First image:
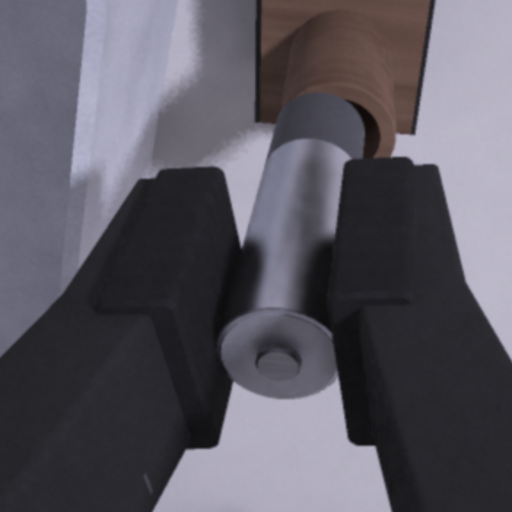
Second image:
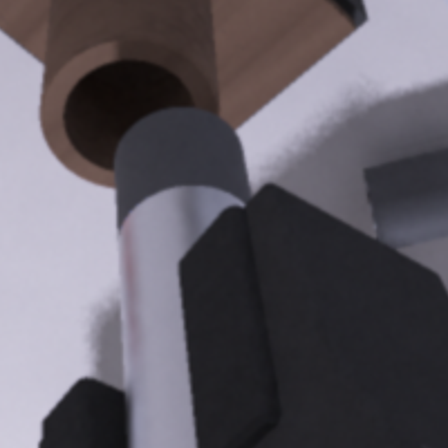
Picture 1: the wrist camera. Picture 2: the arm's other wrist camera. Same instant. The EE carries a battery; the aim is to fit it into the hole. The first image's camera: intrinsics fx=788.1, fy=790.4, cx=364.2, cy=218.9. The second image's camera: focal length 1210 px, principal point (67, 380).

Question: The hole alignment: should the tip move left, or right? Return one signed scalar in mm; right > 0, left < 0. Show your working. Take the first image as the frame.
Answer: Tip at (320, 131), hole at (336, 137)
Gap along the axis ≈ 6.6 mm
Pushed straight in, it lands at (322, 111)
Its miss has a component of 16.5 px left
Scale that way ≈ 5.9 px/mm
Offset = 16.5 / 5.9 = 2.8 mm
Answer: +2.8

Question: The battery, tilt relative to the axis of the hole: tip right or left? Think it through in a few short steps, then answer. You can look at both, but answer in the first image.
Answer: Tip at (320, 131)
50 mm back along its center line: (279, 358)
If it were straight, that would be at (299, 364)
The difference has a component of 20.7 px left
At about 9.1 px/mm, that's 20.7 / 9.1 = 2.3 mm
Its tail end leans asin(2.3 / 50) = 3° that way, so its tip points right
Answer: right

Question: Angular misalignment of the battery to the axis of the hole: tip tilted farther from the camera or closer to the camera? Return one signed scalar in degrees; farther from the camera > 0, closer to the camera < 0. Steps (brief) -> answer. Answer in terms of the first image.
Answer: If it were straight, the battery would be seen about 31° from end-on
It's seen about 30° from end-on
Its tail end leans 31 - 30 = 1° closer to the camera, so its tip points farther from the camera
Answer: +1

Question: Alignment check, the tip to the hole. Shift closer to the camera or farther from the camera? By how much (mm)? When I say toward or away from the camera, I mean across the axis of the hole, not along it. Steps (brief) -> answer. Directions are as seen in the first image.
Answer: The first image: tip at (320, 131), hole at (336, 137)
The second image: tip at (178, 162), hole at (129, 118)
Let g be the gap along the axis, d the offset away from the first image's camera, and s the offset to the right in the first image
s ≈ -2.8 mm
In the first image it looks -0.8 mm out along the axis: 0.52 g + 0.86 d + 0.02 s = -0.8
In the second image it looks 4.7 mm out along the axis: 0.55 g - 0.57 d + 0.61 s = 4.7
Solving: g = 6.6 mm, d = -4.9 mm
Answer: farther, 4.9 mm

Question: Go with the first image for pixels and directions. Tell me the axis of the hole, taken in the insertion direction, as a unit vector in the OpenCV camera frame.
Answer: [0.00, -0.60, 0.80]

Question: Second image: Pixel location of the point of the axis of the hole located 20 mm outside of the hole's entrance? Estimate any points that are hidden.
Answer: (128, 228)

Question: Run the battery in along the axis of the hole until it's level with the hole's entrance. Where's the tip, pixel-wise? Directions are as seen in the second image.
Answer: (177, 128)

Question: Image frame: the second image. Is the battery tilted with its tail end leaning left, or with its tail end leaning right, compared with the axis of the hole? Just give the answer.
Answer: right
